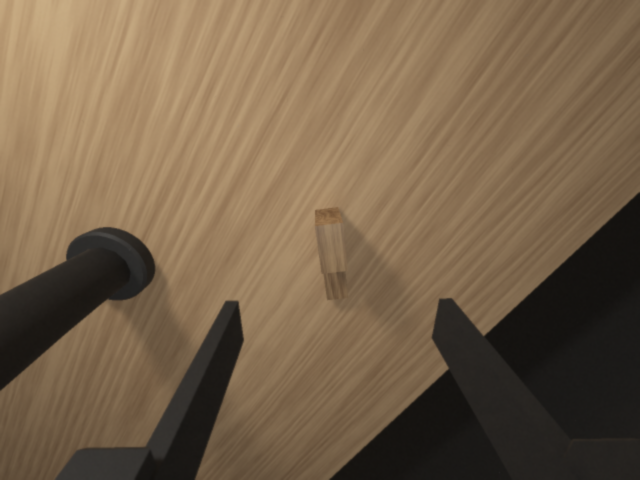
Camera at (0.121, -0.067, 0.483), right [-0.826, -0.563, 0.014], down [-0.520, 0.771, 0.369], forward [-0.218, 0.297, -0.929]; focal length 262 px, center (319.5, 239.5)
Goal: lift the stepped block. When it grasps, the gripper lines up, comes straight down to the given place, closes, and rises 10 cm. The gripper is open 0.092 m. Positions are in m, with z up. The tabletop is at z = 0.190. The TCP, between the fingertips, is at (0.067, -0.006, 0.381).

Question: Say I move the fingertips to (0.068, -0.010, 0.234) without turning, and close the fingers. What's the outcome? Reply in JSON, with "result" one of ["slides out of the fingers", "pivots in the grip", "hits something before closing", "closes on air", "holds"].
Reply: {"result": "holds"}
